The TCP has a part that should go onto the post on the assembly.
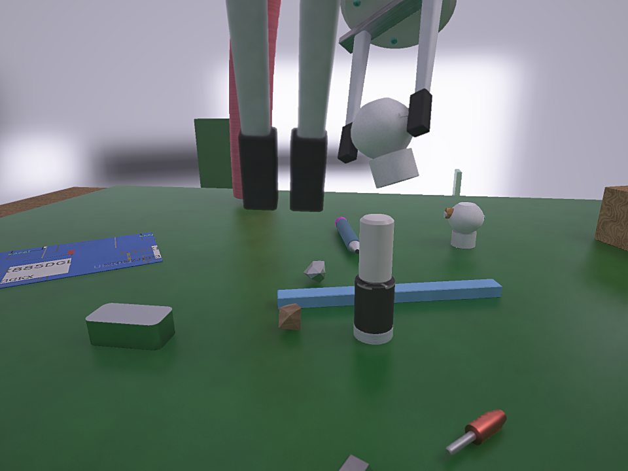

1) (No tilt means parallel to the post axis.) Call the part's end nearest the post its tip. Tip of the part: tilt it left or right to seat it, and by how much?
Left by 18°
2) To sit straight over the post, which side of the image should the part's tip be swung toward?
Left
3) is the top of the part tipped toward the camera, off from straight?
no
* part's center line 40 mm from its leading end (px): (379, 116)
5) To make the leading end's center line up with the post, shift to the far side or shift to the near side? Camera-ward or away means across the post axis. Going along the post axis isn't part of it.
far side
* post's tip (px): (377, 217)
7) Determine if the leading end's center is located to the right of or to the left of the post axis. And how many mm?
right, 11.5 mm
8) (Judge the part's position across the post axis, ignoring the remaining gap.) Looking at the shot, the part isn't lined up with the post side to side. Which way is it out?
Right
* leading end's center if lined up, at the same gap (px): (378, 179)
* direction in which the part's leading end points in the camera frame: [0.28, 0.96, 0.05]
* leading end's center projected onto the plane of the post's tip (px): (395, 221)
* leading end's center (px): (397, 182)
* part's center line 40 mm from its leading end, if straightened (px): (401, 111)
